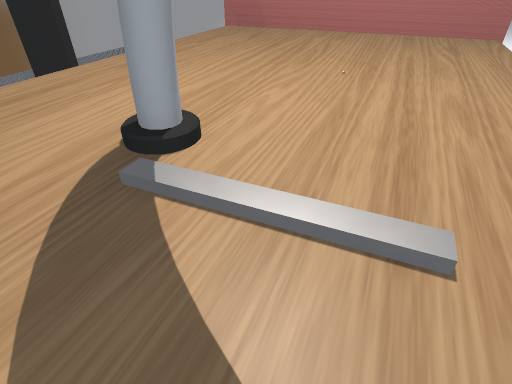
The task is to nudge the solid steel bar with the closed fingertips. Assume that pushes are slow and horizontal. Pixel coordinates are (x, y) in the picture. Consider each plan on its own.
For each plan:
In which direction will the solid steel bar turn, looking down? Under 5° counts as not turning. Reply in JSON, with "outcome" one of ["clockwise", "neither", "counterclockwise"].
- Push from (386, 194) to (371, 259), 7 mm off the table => {"outcome": "clockwise"}
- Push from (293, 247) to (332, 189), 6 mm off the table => {"outcome": "counterclockwise"}
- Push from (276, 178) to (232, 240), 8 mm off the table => {"outcome": "counterclockwise"}
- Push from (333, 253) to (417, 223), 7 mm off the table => {"outcome": "counterclockwise"}
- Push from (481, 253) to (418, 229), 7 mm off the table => {"outcome": "neither"}
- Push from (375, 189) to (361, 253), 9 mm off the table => {"outcome": "clockwise"}
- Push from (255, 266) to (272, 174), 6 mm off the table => {"outcome": "counterclockwise"}
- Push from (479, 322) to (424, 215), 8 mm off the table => {"outcome": "counterclockwise"}
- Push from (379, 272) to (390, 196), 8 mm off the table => {"outcome": "counterclockwise"}
